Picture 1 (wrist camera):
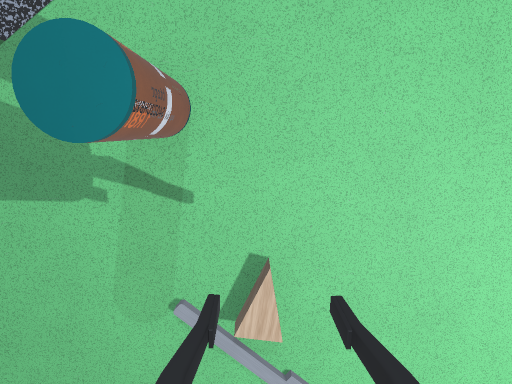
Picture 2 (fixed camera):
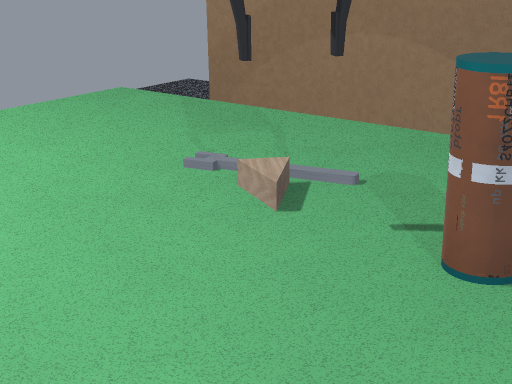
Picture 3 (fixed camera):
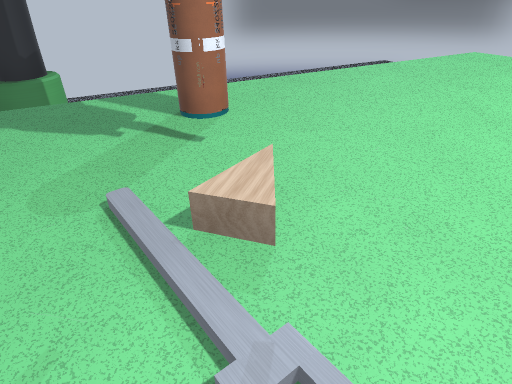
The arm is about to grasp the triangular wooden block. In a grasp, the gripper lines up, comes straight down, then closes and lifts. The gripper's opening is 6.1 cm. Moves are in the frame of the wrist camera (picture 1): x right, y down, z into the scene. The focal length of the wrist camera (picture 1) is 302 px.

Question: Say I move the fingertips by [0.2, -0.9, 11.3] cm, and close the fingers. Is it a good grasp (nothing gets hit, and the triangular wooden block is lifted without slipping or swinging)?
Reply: No.

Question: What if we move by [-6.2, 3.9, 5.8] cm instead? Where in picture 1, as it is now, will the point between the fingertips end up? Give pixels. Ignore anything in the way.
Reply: [187, 326]

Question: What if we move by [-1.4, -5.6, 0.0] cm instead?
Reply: [249, 202]

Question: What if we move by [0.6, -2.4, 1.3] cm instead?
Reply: [283, 255]

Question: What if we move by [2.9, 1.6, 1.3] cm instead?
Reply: [322, 321]

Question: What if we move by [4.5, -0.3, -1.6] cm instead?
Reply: [368, 308]

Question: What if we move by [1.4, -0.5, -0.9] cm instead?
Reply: [302, 299]

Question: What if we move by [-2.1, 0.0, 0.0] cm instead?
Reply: [237, 303]

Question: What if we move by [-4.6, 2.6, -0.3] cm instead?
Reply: [190, 353]
